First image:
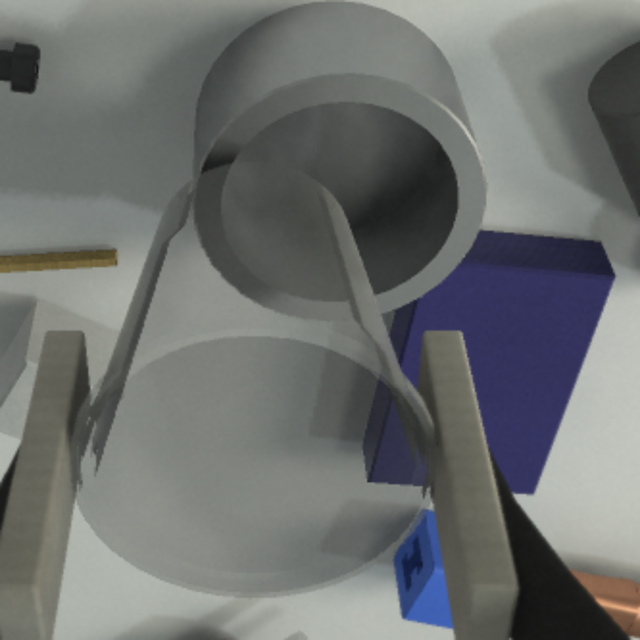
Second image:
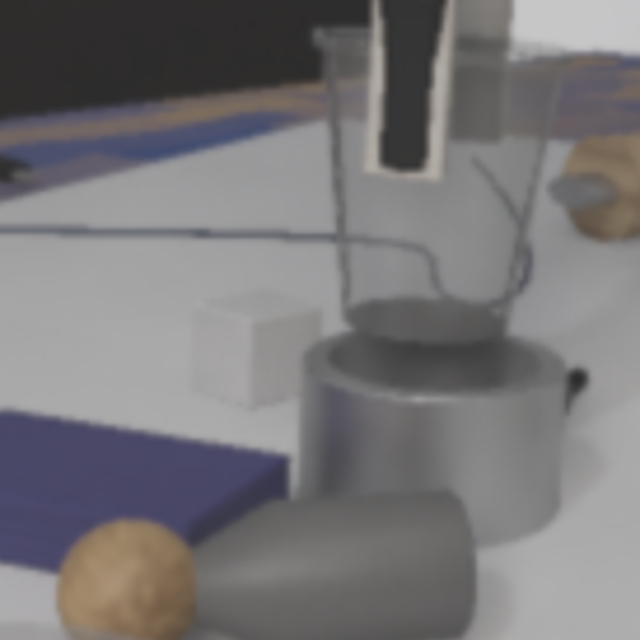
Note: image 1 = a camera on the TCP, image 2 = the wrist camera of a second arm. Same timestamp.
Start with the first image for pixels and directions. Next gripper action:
Move the held cup 13.5 mm to the right and 3.7 mm nearer to the camera. Then push it straight in.
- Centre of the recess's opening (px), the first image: (339, 207)
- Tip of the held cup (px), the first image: (253, 245)
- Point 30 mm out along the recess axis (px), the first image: (356, 331)
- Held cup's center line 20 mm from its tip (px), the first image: (253, 326)
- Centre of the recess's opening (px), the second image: (435, 359)
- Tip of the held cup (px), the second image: (425, 321)
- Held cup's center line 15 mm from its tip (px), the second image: (431, 238)
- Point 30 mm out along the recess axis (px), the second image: (443, 184)
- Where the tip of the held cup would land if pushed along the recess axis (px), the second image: (425, 336)
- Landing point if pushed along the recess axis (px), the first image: (253, 235)
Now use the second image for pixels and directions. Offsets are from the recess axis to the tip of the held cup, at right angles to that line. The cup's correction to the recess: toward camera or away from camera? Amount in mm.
Toward camera, 13.9 mm.
